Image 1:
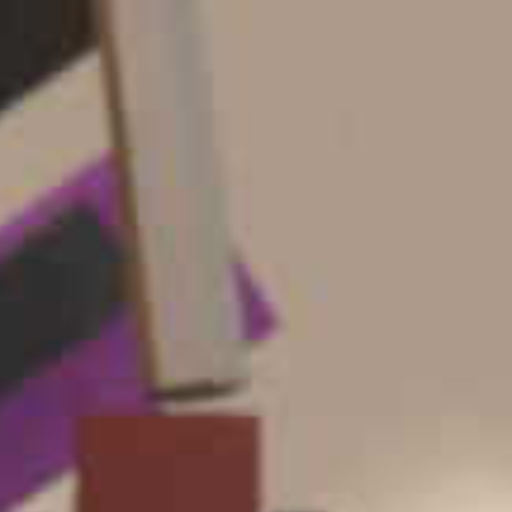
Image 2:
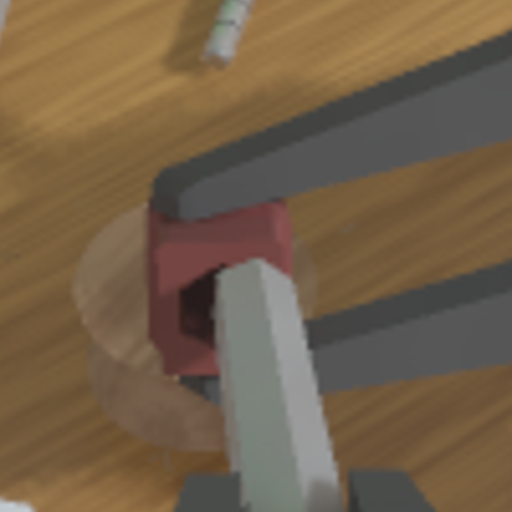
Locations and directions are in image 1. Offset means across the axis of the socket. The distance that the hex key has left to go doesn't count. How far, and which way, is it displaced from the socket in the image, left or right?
1.8 mm right

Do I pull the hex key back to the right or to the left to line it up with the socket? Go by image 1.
left

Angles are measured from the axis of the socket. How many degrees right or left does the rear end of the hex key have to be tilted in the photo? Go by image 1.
9° right.

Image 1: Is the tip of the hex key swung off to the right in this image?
Yes.

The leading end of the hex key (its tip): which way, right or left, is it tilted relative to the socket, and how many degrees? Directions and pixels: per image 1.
Right, 9°

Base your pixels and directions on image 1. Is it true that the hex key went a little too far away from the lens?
No

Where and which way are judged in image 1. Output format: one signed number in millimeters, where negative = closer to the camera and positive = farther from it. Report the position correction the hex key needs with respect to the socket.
3.2

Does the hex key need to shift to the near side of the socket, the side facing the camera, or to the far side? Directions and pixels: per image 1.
far
